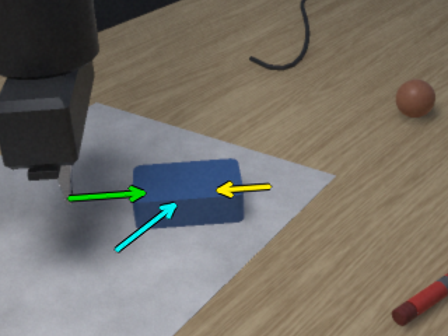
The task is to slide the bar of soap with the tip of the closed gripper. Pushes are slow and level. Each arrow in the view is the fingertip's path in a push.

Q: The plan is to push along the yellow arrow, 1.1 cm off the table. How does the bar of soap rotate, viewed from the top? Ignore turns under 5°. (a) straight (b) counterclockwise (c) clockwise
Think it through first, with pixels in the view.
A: The push goes from [268, 186] to [219, 190].
In the view, it goes mostly left.
The center of mass is at [187, 192].
The push's line passes through the center of mass.
Pushing left, through the center of mass, slides it with almost no turn.
Answer: a
